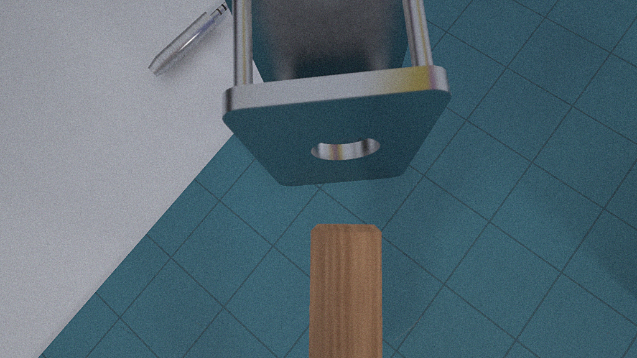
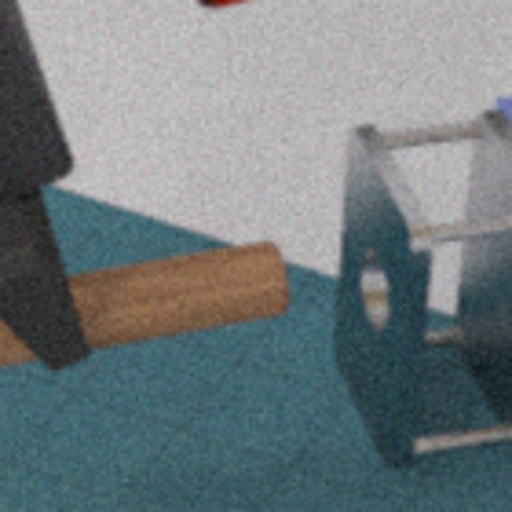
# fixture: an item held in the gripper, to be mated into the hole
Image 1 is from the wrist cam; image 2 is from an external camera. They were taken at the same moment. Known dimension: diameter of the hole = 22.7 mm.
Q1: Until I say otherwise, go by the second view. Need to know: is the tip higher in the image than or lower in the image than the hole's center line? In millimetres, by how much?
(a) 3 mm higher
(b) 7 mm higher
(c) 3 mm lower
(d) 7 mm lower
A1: b
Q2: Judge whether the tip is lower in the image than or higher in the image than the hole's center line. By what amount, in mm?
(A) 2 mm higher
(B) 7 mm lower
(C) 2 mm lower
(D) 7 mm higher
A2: D
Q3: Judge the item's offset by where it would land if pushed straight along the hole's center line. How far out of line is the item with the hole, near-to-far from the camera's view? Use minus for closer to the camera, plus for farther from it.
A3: -3 mm
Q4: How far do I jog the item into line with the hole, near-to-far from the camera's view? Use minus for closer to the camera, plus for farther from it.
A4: +3 mm
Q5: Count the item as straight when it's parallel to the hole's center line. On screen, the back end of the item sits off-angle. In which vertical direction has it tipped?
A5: Down
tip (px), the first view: (345, 224)
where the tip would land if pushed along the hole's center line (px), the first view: (338, 142)
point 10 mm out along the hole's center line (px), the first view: (347, 178)
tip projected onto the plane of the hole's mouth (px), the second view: (373, 263)
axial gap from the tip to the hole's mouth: 25 mm
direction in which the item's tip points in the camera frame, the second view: [0.97, -0.17, 0.20]
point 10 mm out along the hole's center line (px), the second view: (339, 295)
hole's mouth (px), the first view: (345, 149)
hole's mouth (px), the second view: (374, 290)
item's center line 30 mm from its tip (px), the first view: (345, 331)
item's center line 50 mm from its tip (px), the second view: (96, 310)
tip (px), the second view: (283, 276)
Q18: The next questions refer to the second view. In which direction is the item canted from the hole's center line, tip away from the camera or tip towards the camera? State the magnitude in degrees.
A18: towards, 8°
